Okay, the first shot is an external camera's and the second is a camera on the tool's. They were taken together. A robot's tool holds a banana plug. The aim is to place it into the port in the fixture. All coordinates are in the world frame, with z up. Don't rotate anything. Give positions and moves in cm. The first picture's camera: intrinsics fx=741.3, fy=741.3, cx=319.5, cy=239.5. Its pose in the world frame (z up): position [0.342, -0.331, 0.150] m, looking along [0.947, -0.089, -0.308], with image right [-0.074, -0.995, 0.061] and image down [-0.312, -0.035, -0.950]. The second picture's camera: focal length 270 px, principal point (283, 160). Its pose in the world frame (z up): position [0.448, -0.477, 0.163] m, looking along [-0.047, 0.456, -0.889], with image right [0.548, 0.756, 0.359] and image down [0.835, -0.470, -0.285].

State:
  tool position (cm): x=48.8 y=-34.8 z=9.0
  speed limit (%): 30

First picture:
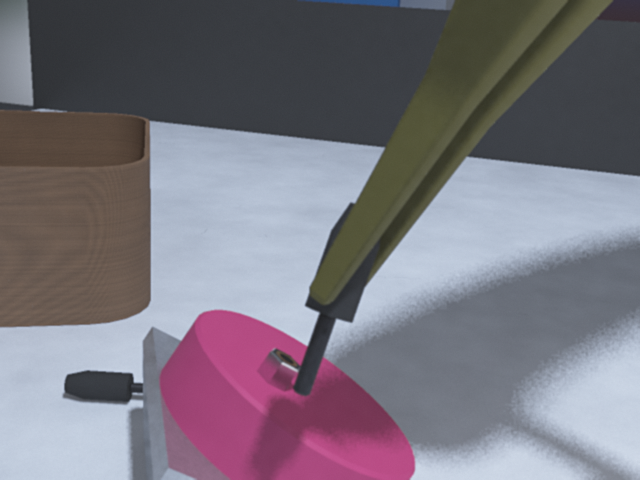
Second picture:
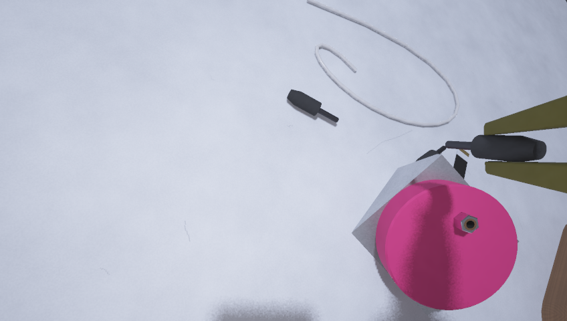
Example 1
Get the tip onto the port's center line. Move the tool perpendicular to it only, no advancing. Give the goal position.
x=53.8 y=-35.3 z=8.2

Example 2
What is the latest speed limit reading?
30%

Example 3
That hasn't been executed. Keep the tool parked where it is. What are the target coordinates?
x=48.8 y=-34.8 z=9.0
